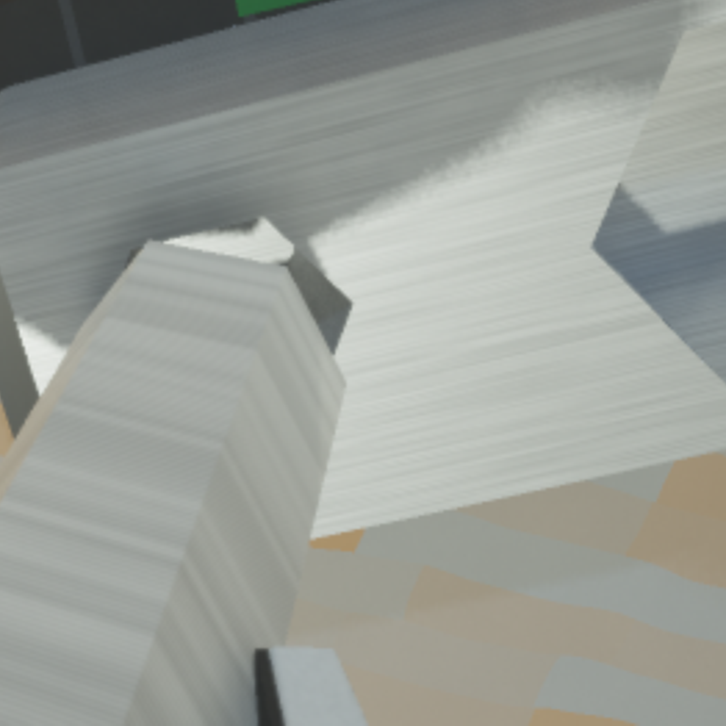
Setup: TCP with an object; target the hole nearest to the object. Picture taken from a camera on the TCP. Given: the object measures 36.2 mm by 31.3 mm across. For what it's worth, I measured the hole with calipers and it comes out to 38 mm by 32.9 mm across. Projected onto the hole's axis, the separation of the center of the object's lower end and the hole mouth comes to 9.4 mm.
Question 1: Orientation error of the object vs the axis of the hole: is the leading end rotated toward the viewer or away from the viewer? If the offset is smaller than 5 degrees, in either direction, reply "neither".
neither
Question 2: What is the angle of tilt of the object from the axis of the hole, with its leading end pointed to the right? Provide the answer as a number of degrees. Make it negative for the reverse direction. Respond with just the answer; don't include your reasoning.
21
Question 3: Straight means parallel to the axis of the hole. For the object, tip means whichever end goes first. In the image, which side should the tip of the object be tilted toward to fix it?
Left
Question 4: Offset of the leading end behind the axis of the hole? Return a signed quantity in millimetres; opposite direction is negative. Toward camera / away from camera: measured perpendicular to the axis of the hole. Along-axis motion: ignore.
-4.0
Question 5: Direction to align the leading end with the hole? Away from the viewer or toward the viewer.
Away
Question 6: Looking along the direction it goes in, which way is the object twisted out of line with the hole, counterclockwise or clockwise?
It's twisted 17° clockwise out of line.
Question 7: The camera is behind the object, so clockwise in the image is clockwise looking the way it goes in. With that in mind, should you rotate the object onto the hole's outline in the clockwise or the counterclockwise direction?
Rotate it in the counterclockwise direction.
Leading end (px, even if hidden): [212, 347]
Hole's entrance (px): [223, 333]
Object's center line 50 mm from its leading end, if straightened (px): [274, 620]
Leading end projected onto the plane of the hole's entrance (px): [204, 312]
